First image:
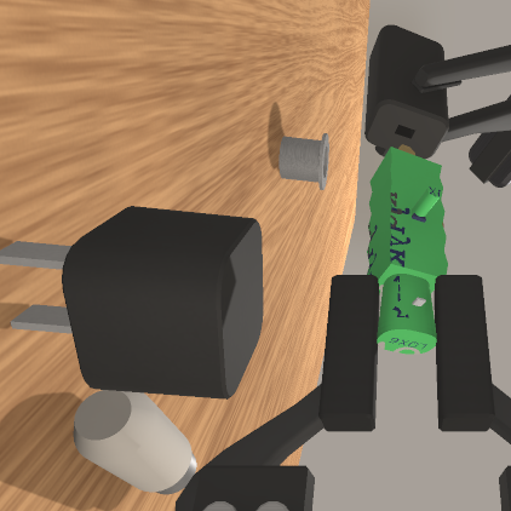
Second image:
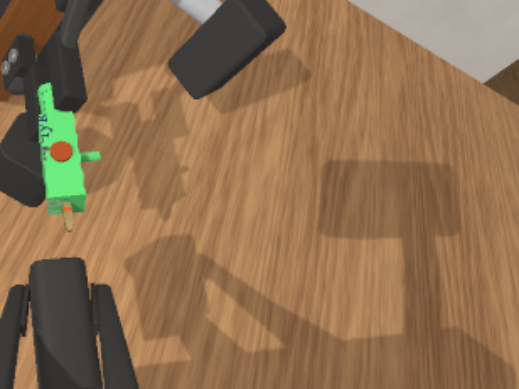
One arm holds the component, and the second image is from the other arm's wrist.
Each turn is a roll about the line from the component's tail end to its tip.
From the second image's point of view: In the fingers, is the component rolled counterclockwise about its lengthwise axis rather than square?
yes
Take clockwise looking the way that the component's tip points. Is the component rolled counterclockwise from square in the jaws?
no
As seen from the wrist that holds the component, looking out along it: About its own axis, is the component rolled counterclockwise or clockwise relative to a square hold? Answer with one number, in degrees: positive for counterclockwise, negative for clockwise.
-26
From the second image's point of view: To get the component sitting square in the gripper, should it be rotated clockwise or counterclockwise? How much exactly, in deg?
26° clockwise
